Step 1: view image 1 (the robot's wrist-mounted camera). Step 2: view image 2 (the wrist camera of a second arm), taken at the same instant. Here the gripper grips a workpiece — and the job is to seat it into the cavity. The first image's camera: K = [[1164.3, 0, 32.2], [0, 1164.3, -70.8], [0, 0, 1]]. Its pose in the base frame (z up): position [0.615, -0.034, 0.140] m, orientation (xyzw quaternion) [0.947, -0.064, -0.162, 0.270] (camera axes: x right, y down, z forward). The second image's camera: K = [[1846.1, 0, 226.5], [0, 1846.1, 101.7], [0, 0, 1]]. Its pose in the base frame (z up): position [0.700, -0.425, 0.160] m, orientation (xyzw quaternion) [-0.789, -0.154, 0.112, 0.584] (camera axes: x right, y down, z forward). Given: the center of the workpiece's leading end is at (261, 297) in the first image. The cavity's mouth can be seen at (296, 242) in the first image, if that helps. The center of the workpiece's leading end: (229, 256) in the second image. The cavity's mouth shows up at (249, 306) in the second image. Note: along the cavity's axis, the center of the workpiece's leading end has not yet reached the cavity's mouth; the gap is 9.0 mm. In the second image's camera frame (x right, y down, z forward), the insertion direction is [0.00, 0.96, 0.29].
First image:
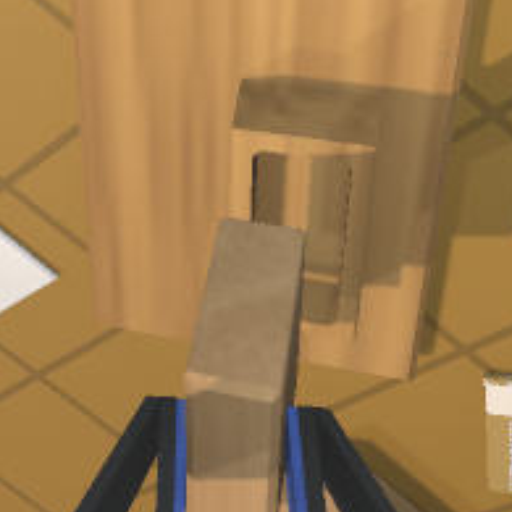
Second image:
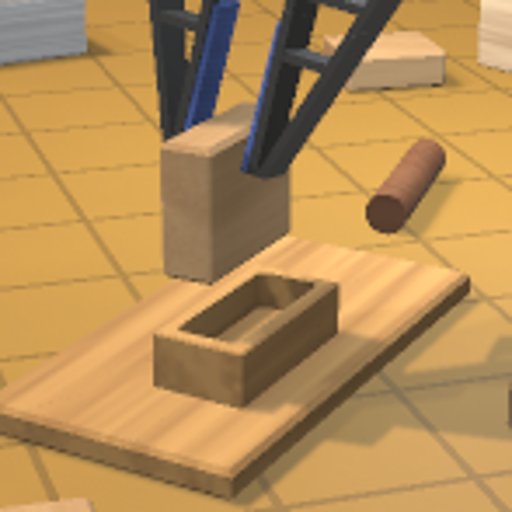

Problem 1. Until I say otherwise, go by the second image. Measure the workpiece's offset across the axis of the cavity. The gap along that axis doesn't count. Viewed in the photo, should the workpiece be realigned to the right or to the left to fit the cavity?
Right
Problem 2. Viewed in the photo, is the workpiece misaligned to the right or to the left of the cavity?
Left
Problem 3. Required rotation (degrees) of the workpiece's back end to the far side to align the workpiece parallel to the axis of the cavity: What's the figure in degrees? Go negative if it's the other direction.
-0.7
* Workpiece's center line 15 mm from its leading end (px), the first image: (242, 401)
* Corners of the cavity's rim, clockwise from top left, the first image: (252, 149), (352, 162), (336, 327), (246, 311)
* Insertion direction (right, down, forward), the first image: [0.27, -0.53, 0.80]
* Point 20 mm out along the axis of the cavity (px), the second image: (249, 197)
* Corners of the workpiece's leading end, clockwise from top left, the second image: (168, 277), (245, 228), (286, 235), (211, 286)
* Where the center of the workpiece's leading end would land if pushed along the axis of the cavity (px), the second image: (228, 304)
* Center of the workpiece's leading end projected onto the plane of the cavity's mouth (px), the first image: (269, 243)
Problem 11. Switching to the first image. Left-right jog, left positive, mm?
-3 mm
